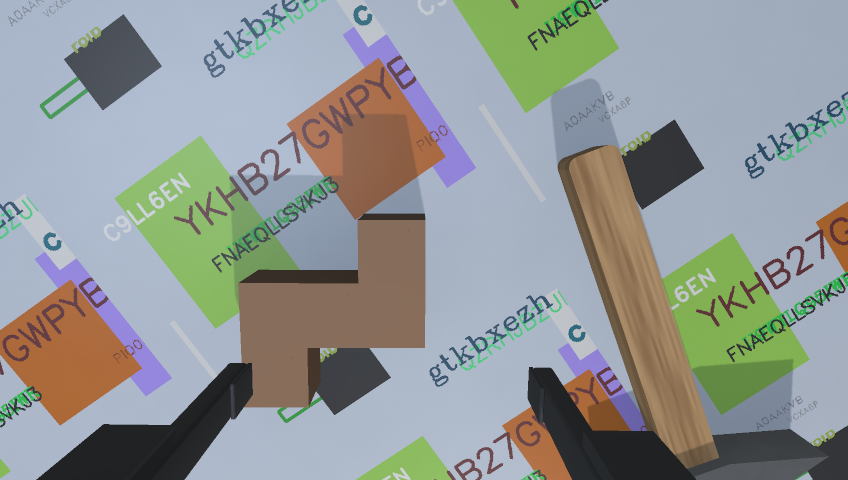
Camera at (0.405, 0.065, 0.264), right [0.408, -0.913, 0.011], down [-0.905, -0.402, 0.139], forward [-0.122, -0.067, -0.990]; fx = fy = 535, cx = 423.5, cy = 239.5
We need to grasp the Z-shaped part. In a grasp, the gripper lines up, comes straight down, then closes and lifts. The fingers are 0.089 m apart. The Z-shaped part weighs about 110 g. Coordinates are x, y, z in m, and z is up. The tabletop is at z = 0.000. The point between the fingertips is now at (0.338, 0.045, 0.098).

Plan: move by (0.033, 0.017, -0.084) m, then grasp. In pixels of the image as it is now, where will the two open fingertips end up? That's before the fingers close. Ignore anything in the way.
(299, 231) and (489, 235)

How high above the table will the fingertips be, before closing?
0.014 m

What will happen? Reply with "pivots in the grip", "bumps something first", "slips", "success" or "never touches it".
success
